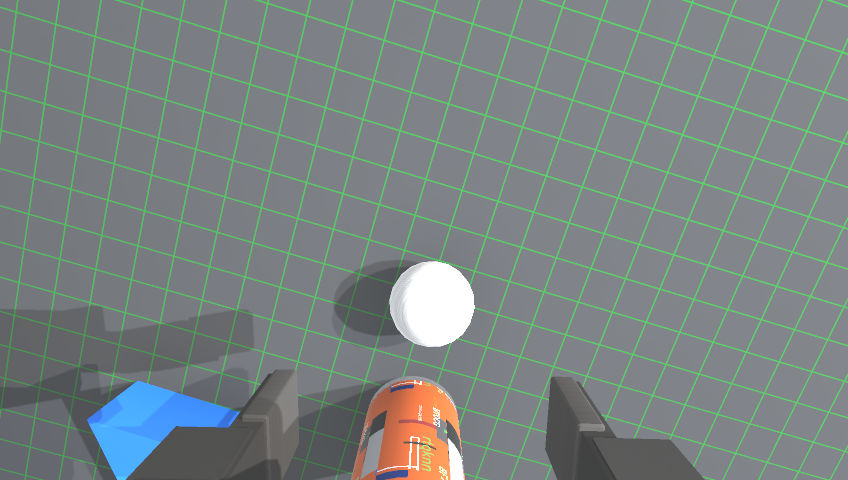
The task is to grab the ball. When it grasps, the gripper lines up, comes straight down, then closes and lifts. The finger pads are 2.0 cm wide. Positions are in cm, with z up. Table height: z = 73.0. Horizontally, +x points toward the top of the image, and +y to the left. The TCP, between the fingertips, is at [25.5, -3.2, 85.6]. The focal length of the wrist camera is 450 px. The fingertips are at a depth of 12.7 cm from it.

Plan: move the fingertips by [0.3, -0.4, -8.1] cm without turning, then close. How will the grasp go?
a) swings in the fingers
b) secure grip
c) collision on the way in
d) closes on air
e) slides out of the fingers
d

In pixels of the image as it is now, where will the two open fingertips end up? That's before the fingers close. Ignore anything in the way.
[357, 305] and [510, 308]
